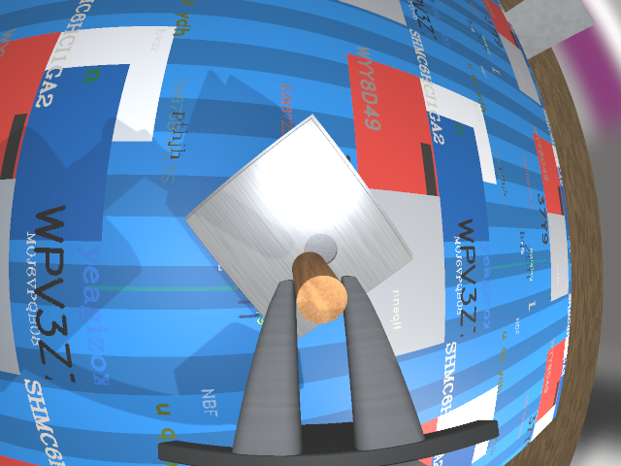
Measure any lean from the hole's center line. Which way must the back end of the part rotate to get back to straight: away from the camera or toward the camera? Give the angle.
Away from the camera, 4°
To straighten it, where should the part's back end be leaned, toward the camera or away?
It should be leaned away from the camera.
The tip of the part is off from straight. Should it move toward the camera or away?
toward
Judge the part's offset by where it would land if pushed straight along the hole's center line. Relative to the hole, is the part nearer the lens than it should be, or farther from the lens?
Farther
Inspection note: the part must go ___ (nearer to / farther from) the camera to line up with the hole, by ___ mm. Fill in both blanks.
Nearer to, 6.0 mm
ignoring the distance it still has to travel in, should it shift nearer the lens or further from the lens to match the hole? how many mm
nearer the lens, 6.0 mm
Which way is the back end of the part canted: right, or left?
It's canted right.
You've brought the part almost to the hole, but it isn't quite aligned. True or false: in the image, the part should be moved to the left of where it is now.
False
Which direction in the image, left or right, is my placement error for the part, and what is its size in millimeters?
Left, 5.7 mm
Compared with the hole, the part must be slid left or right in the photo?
Right
